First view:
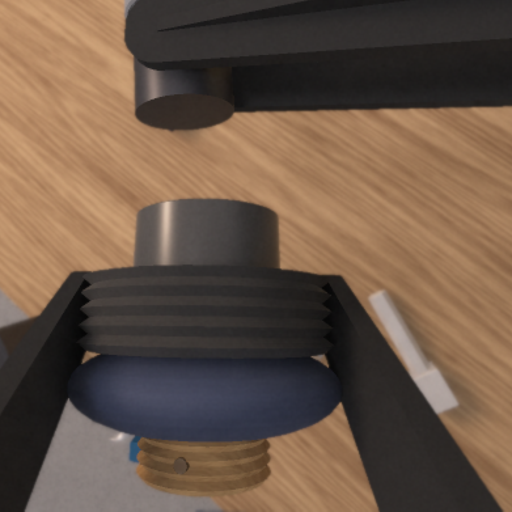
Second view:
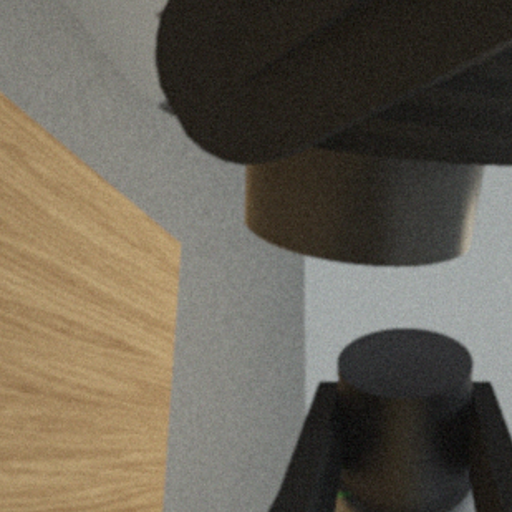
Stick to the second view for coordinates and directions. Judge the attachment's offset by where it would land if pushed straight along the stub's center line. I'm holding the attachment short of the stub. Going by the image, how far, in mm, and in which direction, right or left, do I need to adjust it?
7.0 mm, right
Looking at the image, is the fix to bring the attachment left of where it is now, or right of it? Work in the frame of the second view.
The fix is to bring it right.
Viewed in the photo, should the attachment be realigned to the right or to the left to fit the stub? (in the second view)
Right
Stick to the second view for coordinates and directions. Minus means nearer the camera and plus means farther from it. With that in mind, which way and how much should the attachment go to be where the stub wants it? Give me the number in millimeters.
+2.0 mm
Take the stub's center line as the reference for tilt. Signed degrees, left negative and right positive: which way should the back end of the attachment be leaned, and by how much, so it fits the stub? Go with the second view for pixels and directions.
-8°
